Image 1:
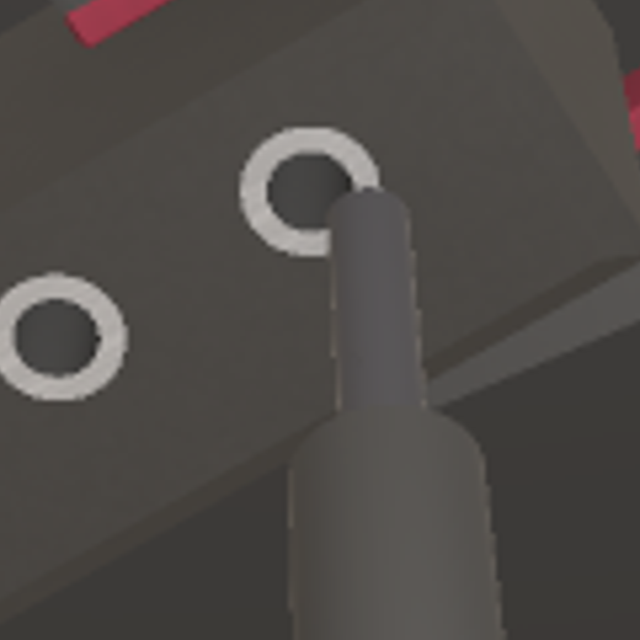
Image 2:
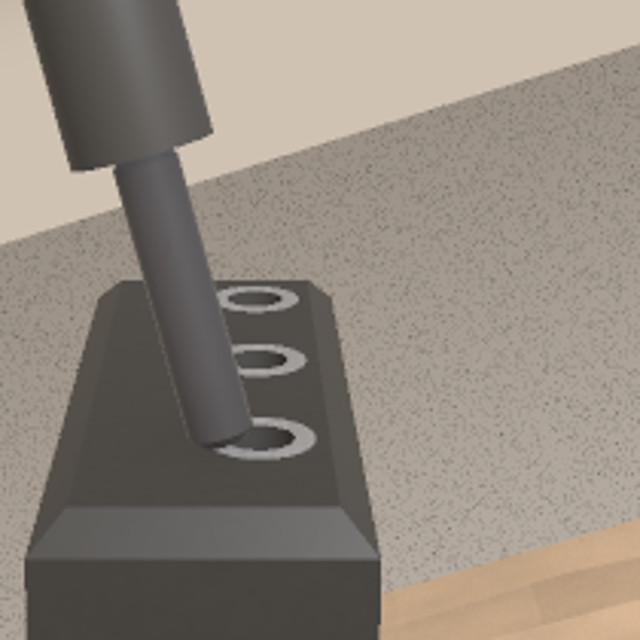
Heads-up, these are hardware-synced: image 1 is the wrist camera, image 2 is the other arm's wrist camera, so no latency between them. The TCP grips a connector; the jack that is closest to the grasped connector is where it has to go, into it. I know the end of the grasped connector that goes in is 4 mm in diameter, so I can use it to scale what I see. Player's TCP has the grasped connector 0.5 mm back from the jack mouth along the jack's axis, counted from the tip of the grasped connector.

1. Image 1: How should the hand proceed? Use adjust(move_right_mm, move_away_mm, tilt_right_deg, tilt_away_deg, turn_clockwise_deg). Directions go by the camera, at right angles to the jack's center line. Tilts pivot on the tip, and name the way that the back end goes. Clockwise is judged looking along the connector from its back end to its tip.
adjust(-2.8, -0.7, -4, -16, 0)
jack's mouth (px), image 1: (310, 191)
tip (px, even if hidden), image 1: (367, 211)
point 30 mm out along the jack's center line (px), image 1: (291, 499)
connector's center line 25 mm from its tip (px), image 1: (395, 598)
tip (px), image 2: (223, 441)
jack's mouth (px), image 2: (259, 438)
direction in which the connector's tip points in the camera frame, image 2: [0.26, 0.96, 0.10]
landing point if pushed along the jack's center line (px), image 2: (223, 450)
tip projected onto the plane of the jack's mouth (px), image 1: (367, 206)
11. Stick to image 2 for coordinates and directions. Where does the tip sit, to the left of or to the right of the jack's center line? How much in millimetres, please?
left, 2 mm
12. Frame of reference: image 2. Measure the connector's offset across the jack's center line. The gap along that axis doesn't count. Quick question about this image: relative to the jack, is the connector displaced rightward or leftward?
It's displaced leftward.
